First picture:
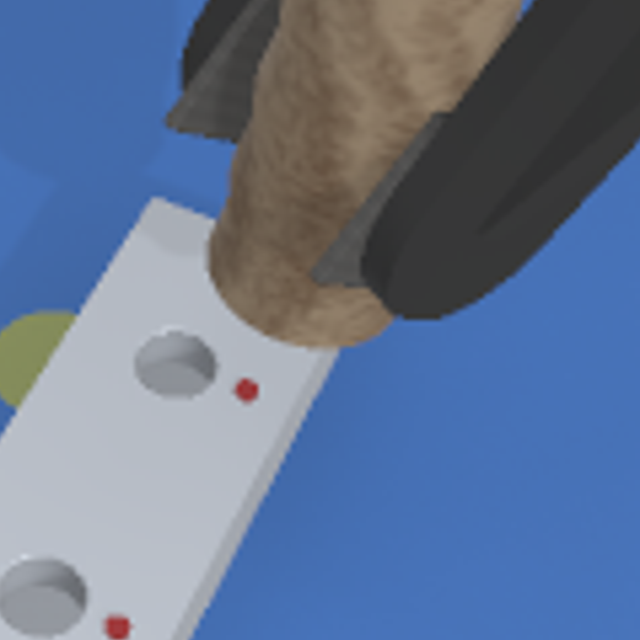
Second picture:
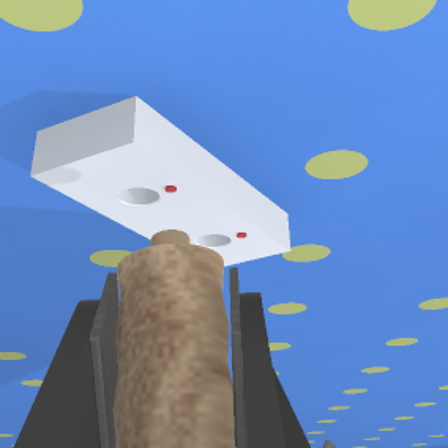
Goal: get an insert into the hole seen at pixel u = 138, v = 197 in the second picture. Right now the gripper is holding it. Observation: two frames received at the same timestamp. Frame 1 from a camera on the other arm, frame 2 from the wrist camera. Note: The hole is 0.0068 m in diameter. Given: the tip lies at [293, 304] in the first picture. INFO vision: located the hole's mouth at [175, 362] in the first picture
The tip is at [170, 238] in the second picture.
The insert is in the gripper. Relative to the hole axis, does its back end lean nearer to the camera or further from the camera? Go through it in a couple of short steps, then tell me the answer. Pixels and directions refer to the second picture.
If it were straight, the insert would be seen about 68° from end-on
It's seen about 63° from end-on
Its back end leans 68 - 63 = 5° nearer to the camera, so its tip points further from the camera
=> Nearer

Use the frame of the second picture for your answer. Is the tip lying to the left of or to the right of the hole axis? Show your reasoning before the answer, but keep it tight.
Tip at [170, 238], hole at [138, 197]
Gap along the axis ≈ 10.1 mm
Pushed straight in, it lands at [171, 178]
Its miss has a component of 31.8 px to the right
Scale that way ≈ 6.12 px/mm
Offset = 31.8 / 6.12 = 5.2 mm
=> Right

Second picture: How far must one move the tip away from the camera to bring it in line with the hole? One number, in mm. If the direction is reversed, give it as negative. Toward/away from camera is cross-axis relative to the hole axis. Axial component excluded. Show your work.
The second picture: tip at [170, 238], hole at [138, 197]
The first picture: tip at [293, 304], hole at [175, 362]
Let g be the gap along the axis, d the offset away from the second picture's camera, and s the offset to the right in the second picture
s ≈ 5.2 mm
In the second picture it looks 6.1 mm out along the axis: 0.91 g + 0.42 d - 0.01 s = 6.1
In the first picture it looks 8.8 mm across the axis (right is positive): -0.83 d + 0.56 s = 8.8
Solving: g = 10.0 mm, d = -7.1 mm
=> 7.1
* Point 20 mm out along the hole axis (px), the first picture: [191, 210]
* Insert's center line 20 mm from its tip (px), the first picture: [353, 136]
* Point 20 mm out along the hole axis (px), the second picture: [132, 318]
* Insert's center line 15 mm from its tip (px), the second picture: [173, 337]
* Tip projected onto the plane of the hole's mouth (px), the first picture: [280, 377]

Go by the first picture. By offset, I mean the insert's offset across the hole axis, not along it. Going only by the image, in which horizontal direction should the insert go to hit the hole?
Leftward

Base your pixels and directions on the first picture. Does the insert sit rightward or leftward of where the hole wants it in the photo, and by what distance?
Rightward, 8.8 mm
